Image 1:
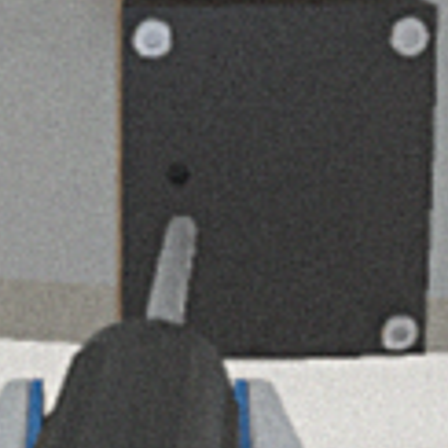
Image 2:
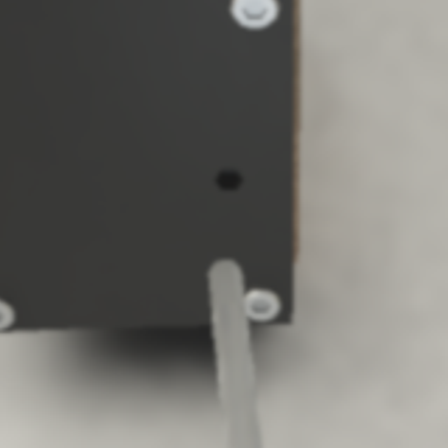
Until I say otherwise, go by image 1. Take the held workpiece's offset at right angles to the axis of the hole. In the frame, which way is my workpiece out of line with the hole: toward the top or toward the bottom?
bottom
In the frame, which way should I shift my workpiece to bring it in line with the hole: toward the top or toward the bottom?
top
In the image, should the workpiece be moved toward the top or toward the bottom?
Top
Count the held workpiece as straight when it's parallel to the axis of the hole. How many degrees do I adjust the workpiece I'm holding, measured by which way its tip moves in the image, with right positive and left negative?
-5°
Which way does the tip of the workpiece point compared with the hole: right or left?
Right
